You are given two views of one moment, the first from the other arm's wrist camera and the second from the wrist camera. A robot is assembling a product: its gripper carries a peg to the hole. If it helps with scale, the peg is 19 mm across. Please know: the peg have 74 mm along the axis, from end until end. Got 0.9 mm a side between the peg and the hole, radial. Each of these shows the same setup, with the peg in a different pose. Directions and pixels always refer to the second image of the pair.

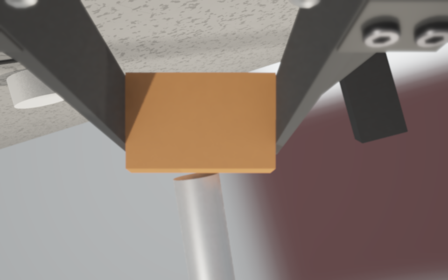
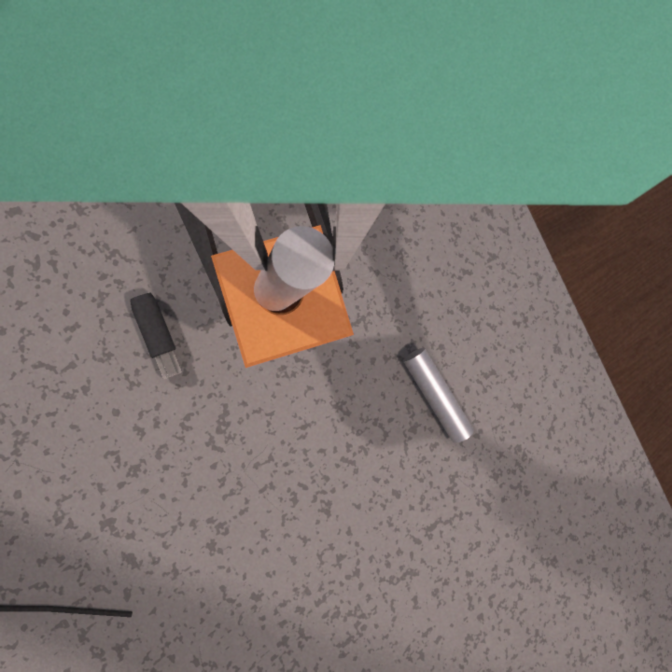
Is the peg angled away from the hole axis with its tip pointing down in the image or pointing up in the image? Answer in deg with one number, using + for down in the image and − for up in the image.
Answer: 1
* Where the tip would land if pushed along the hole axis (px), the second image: (275, 291)
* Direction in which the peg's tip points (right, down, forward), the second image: [-0.25, 0.03, 0.97]

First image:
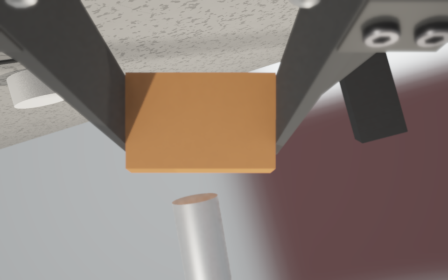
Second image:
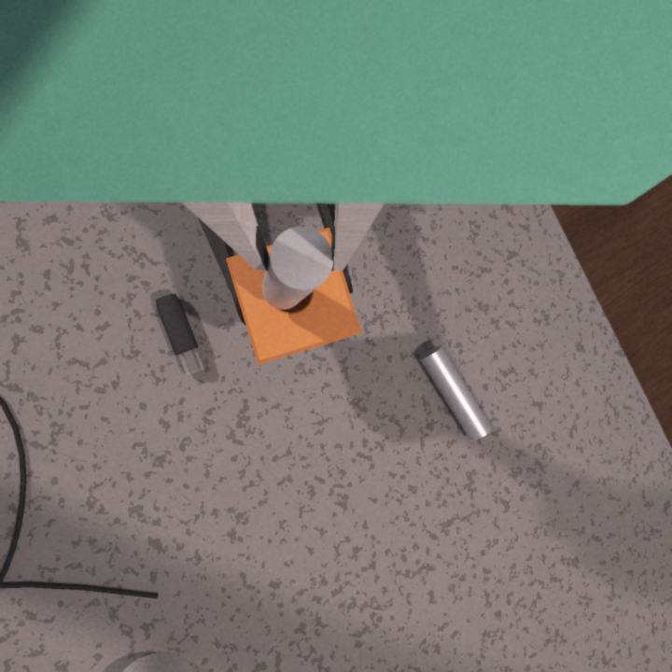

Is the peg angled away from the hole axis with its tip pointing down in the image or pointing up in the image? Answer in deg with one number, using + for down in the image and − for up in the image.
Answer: 0
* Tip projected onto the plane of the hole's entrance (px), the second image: (285, 291)
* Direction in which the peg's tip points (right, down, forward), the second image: [-0.19, 0.02, 0.98]

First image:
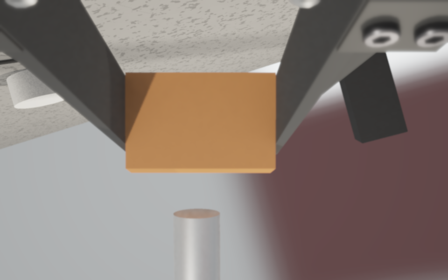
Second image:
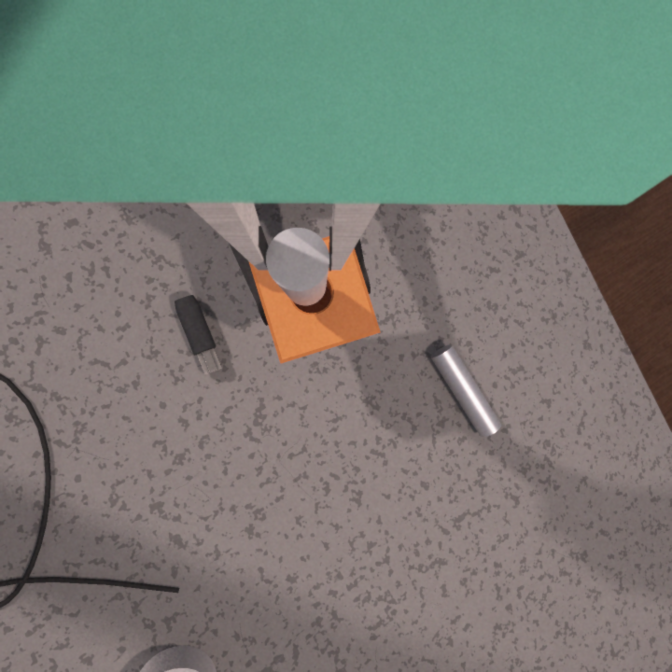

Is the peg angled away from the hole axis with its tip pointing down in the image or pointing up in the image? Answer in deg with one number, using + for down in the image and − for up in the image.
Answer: -2
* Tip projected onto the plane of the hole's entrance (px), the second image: (307, 289)
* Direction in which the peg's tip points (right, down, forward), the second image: [-0.04, -0.01, 1.00]

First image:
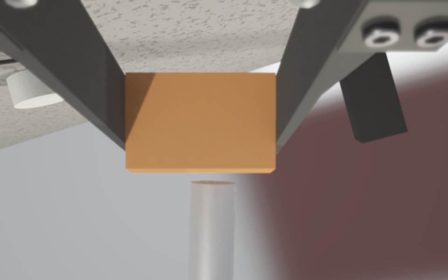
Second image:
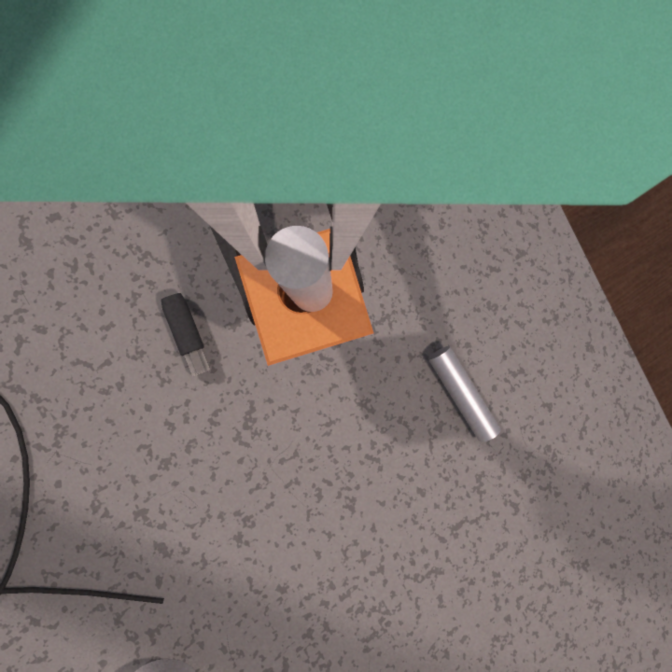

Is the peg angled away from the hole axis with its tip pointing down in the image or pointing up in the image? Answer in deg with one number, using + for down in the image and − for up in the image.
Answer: 1
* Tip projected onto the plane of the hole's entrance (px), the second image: (312, 292)
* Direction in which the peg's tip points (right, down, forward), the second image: [0.01, 0.04, 1.00]

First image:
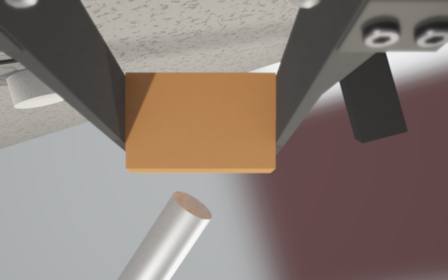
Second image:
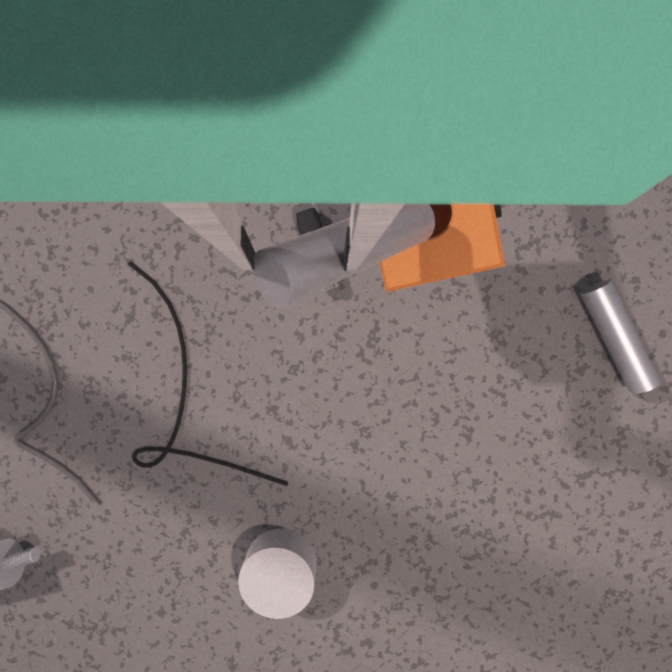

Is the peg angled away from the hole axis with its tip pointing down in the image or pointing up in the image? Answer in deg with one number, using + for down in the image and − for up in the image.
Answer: -17
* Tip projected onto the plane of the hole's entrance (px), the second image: (420, 222)
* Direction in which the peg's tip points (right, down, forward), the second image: [0.71, -0.40, 0.58]
